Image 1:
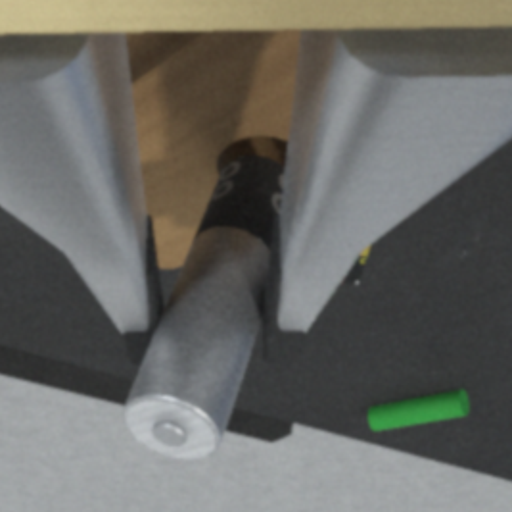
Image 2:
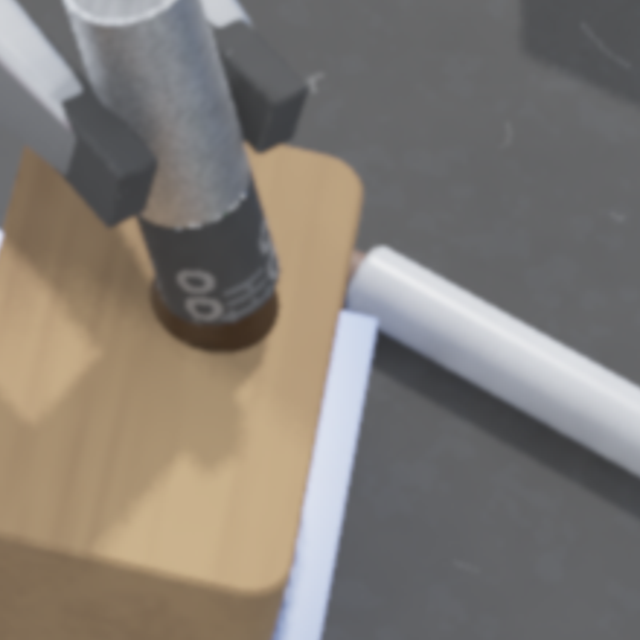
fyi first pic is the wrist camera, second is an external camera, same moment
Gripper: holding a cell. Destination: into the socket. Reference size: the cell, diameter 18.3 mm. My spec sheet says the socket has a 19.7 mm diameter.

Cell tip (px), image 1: (258, 192)
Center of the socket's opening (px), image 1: (261, 167)
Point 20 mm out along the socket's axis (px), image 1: (257, 250)
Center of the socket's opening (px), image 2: (214, 300)
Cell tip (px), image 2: (220, 279)
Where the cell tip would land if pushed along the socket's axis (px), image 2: (214, 302)
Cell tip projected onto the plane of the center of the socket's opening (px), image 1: (260, 168)
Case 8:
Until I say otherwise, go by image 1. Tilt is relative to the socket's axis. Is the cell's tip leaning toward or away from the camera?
It's leaning away from the camera.
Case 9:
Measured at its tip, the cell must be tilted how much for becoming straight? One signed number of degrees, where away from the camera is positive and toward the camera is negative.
-16°
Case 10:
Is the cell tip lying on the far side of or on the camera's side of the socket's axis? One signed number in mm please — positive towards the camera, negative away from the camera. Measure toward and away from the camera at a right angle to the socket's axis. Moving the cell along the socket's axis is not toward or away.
-0.3
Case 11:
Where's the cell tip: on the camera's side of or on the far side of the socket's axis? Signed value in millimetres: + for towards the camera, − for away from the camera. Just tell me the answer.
-0.3
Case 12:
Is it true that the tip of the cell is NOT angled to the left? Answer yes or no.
yes
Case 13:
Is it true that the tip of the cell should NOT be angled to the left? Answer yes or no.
no
